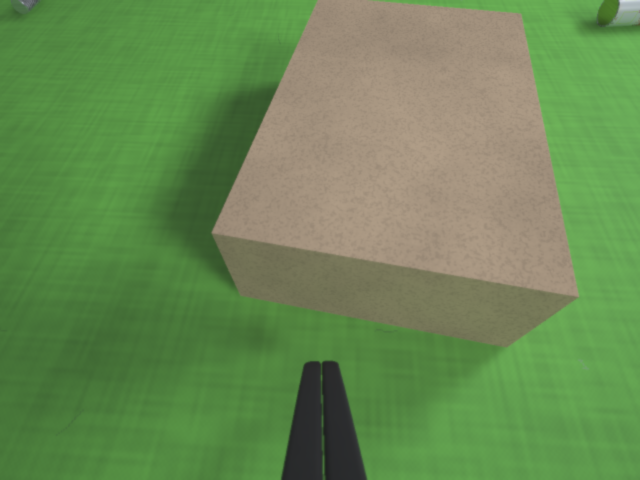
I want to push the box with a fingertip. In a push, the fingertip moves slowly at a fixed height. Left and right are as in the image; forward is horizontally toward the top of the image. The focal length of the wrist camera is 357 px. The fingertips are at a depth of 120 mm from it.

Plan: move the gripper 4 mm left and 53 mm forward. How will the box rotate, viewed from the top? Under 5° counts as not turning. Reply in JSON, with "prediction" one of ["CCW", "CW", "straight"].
{"prediction": "CW"}

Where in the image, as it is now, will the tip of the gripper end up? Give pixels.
(311, 236)

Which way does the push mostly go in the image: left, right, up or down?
up

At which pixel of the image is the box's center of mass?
(395, 139)
